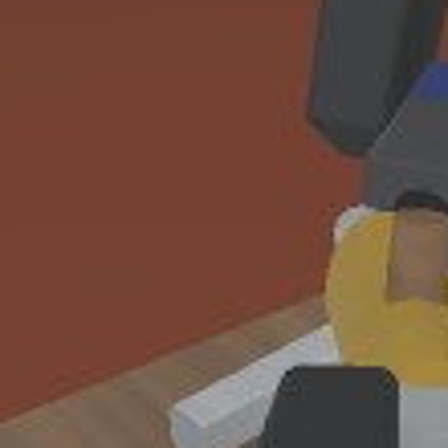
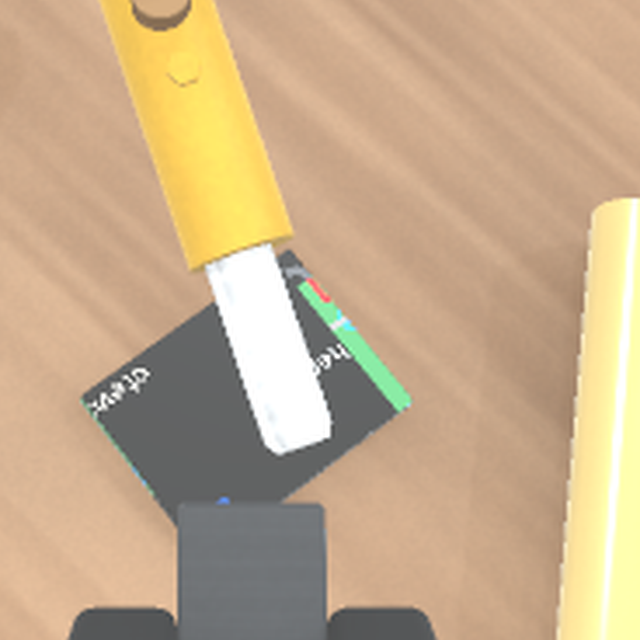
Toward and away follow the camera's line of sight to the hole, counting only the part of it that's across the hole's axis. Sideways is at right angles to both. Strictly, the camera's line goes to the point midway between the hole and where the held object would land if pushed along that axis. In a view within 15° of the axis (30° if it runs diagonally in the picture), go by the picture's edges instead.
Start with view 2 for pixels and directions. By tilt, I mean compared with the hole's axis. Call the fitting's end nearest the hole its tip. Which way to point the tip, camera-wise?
Toward the camera.
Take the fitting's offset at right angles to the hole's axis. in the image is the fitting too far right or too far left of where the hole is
too far right
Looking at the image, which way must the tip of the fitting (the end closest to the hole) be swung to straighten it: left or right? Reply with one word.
left
